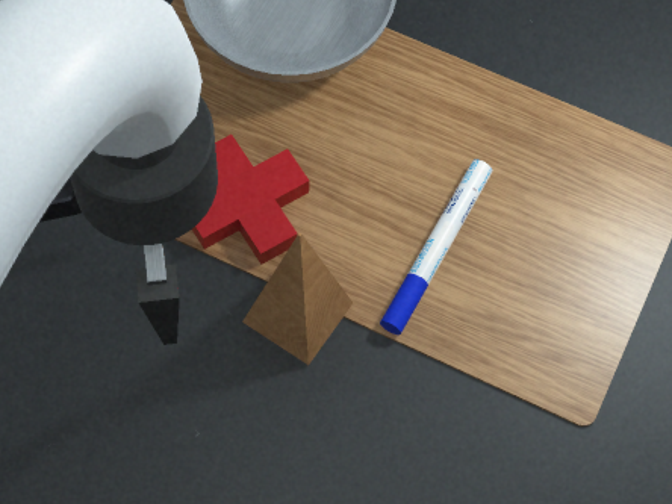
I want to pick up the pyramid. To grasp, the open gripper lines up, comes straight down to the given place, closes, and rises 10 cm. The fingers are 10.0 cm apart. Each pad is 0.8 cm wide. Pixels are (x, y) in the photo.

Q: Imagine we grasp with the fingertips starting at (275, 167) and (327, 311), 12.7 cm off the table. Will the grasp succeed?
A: Yes
